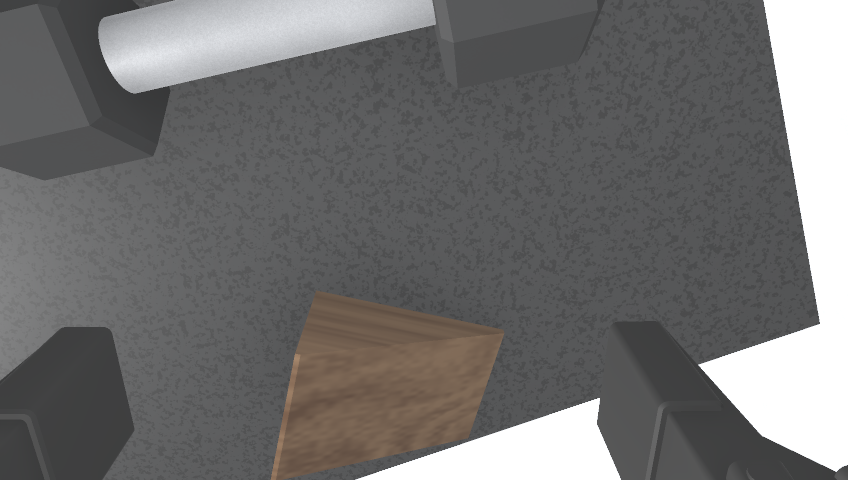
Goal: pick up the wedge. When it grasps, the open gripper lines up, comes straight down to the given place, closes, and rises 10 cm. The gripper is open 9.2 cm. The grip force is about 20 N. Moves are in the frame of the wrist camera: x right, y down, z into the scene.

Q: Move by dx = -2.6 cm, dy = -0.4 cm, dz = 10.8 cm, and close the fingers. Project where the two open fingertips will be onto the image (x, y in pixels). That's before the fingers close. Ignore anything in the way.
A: [201, 300] and [446, 297]

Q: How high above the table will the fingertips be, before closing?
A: 2.9 cm

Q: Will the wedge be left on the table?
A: Yes.

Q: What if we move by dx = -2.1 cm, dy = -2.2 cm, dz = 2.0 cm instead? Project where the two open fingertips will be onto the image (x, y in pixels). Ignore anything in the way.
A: [77, 261] and [484, 258]

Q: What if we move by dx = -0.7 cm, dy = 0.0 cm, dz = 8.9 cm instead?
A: [236, 318] and [503, 316]
